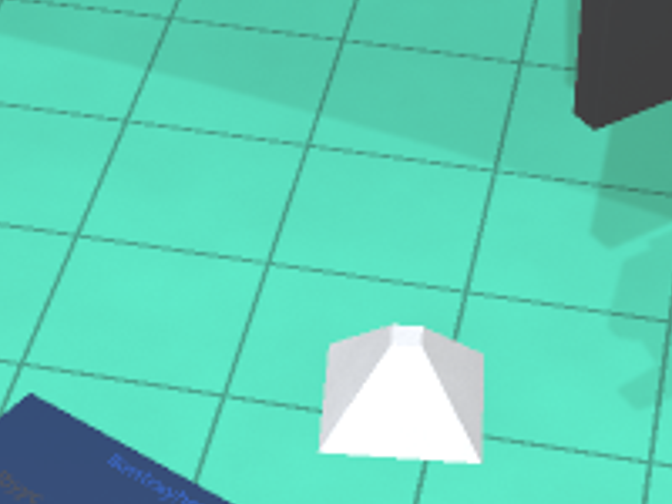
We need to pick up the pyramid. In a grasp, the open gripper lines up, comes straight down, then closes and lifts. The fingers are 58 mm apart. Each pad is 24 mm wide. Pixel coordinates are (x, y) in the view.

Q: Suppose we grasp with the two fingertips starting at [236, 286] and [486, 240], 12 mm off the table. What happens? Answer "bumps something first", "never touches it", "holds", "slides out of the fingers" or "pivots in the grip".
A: never touches it
